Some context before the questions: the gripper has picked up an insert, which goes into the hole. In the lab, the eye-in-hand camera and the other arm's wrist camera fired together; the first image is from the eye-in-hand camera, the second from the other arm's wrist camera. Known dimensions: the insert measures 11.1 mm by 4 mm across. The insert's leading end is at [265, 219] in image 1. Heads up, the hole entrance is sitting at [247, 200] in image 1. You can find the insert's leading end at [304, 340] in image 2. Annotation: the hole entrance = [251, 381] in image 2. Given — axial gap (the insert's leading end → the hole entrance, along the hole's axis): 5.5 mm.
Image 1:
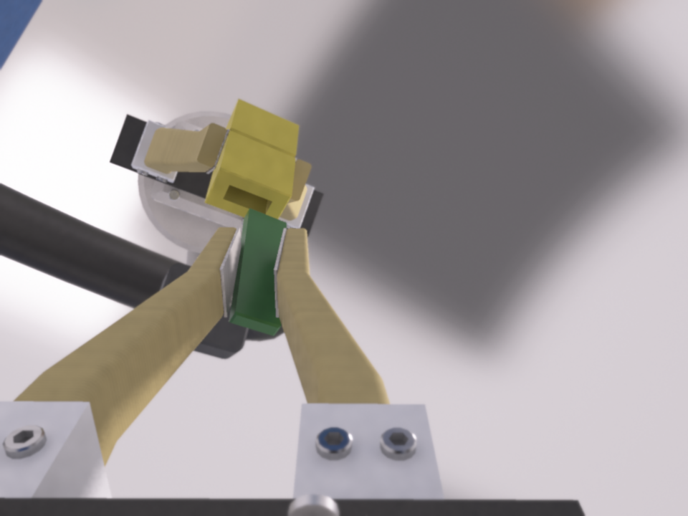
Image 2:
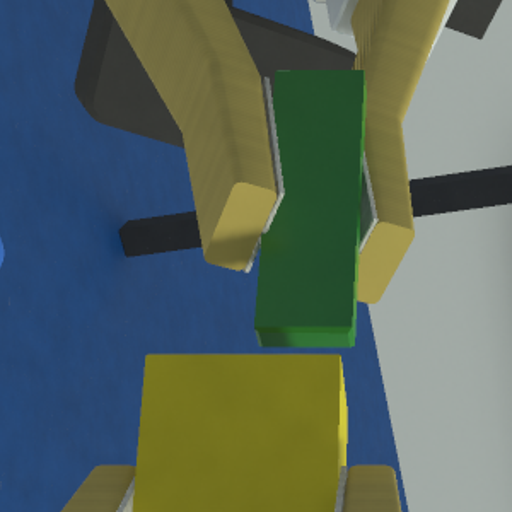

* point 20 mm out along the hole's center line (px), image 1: [238, 249]
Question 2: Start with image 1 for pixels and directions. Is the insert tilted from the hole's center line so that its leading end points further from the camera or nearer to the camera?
further
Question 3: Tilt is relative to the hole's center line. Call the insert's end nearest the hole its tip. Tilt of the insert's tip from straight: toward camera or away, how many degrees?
Away, 2°
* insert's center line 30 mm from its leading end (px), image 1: [257, 298]
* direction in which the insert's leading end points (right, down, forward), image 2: [-0.02, 0.91, -0.41]
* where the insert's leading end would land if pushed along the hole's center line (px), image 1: [267, 206]
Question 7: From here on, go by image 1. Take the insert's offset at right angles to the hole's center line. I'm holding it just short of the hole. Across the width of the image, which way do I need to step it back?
To the left.
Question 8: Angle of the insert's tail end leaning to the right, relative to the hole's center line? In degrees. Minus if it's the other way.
2
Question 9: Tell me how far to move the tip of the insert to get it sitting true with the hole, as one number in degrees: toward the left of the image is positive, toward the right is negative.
-2°
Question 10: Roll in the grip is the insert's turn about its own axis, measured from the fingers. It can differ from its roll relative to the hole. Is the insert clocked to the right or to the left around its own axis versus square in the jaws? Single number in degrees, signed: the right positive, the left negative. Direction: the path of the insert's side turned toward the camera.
28
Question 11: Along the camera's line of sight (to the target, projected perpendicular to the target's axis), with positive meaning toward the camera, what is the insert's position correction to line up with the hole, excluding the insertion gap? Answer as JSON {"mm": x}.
{"mm": 1.0}
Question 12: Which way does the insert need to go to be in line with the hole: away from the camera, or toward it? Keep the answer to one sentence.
It needs to go toward the camera.
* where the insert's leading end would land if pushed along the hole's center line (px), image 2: [303, 383]
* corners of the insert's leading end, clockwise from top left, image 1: [250, 208], [284, 222], [279, 229], [246, 216]
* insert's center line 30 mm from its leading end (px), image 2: [318, 130]
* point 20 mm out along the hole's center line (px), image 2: [259, 229]
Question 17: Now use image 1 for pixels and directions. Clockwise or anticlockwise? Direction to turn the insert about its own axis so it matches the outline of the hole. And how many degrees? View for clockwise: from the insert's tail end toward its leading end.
anticlockwise, 2°
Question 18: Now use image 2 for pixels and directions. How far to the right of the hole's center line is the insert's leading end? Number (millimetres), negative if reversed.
5.8
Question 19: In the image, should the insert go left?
Yes
